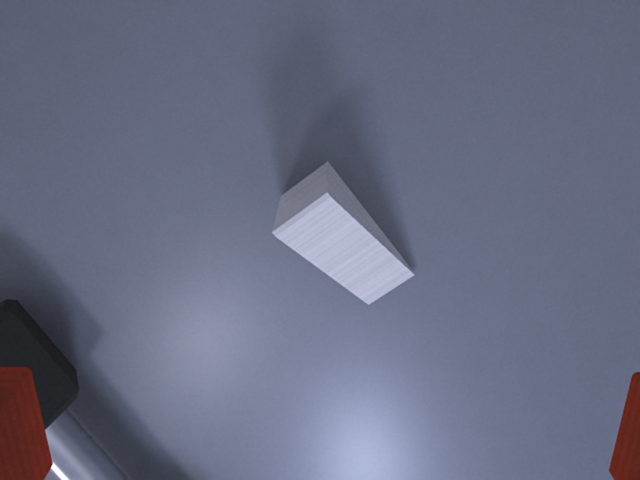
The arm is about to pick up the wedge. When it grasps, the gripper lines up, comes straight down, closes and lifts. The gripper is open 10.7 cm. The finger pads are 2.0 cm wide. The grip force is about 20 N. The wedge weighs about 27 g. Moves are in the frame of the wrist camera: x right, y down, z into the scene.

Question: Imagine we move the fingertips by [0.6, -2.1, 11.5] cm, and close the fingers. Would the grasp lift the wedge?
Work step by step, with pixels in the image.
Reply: Open fingertips: [201, 271] and [479, 273]
Their height above the table: 1.8 cm
Way in: clear.
The fingers overlap it by 1.0 cm from their tips.
They meet a corner or a slope.
That's too steep for friction to hold.
Answer: No
